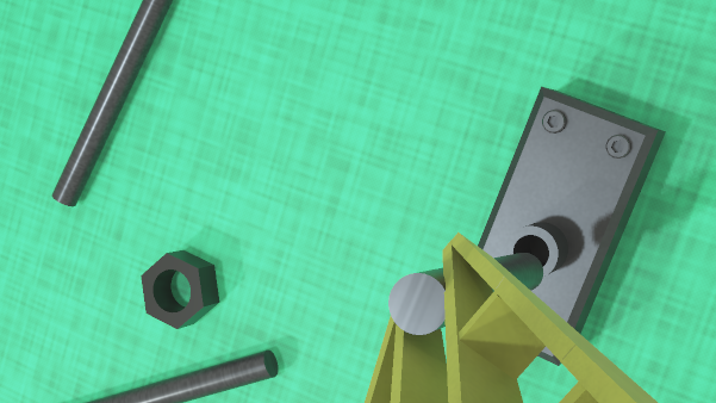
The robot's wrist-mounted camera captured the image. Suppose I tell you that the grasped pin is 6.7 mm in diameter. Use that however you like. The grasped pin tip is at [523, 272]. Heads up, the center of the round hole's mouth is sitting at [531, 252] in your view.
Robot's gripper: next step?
Swing the grasped pin's tail end 3 degrees left and 3 degrees down in the image, pivoting on its tip. Move the grasped pin 3.3 mm left and 1.2 mm up in the image. Then guide it straight in.
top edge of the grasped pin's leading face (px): [524, 252]
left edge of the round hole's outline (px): [513, 252]
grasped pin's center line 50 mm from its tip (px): [461, 290]
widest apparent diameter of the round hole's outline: 37 px
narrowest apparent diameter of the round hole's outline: 35 px
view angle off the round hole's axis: 13 degrees
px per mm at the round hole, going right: 5.2

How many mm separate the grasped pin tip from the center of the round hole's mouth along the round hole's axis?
Unclear from nearly end-on: about 9 to 31 mm. A side view would help.
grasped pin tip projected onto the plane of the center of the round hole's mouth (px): [548, 259]
